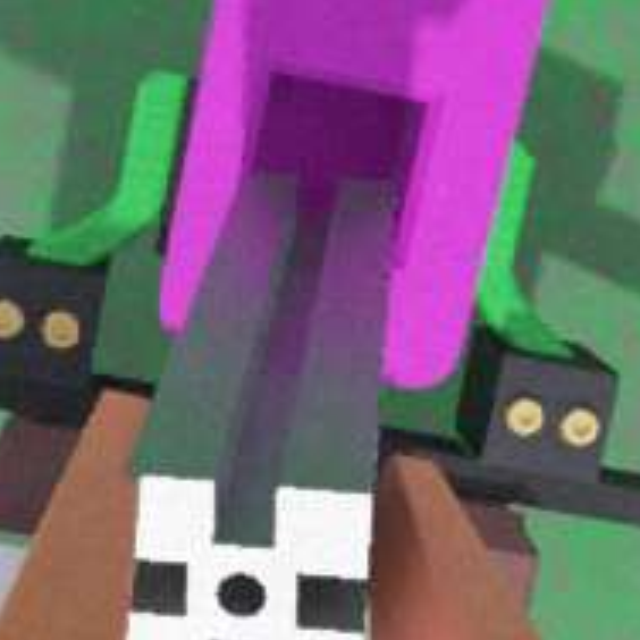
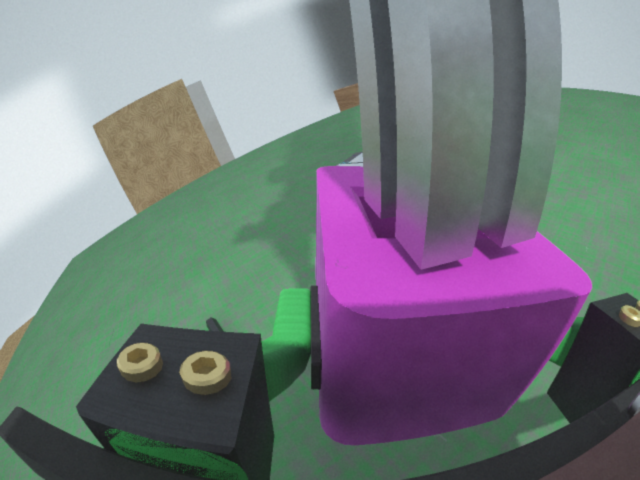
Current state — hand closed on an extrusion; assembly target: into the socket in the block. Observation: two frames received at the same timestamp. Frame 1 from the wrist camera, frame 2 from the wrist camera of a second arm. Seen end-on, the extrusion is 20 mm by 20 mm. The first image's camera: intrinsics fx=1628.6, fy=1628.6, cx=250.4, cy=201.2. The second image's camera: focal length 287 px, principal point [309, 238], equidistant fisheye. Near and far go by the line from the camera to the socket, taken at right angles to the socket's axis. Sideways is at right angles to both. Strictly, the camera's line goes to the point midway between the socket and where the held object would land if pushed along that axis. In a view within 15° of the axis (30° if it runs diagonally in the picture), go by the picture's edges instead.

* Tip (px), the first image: [316, 249]
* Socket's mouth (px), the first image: [334, 166]
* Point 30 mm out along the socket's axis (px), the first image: [351, 229]
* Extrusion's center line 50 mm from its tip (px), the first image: [281, 409]
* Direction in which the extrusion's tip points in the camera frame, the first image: [0.11, -0.30, 0.95]
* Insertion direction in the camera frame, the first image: [-0.01, -0.26, 0.97]
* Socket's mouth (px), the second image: [421, 208]
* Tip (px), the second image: [446, 216]
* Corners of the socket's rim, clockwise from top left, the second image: [358, 189], [447, 192], [496, 233], [380, 233]
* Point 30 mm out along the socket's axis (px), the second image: [436, 44]
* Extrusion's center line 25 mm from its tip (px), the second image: [453, 42]
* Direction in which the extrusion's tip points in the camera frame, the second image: [0.11, 0.85, 0.52]
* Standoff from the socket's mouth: 3.0 mm
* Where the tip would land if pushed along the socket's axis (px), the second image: [443, 234]
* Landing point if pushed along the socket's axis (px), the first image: [314, 242]
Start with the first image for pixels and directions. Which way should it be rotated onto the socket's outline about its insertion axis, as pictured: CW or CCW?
CW
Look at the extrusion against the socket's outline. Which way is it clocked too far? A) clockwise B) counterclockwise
B
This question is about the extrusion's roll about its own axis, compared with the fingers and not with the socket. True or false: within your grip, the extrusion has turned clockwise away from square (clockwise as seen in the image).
False
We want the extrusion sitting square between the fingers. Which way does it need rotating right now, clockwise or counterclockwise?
It needs rotating clockwise, by 12°.
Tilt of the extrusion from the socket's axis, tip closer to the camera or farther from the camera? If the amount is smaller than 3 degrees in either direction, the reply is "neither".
neither
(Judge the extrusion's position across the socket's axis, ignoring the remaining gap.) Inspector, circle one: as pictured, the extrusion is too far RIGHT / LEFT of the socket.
Left
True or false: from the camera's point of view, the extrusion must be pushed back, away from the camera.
False
